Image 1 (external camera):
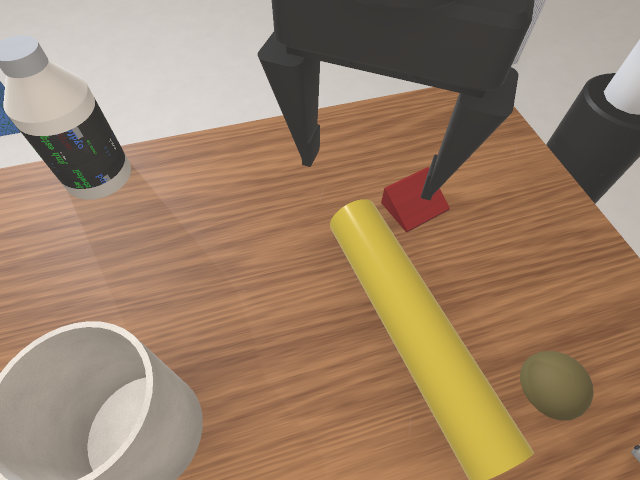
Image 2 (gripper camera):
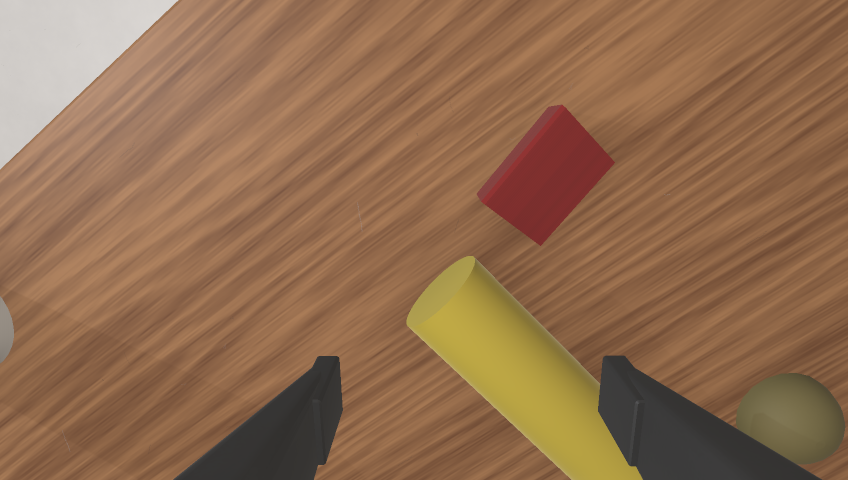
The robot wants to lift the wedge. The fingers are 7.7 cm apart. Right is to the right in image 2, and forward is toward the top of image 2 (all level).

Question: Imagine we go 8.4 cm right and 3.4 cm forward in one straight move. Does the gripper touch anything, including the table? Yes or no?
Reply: No
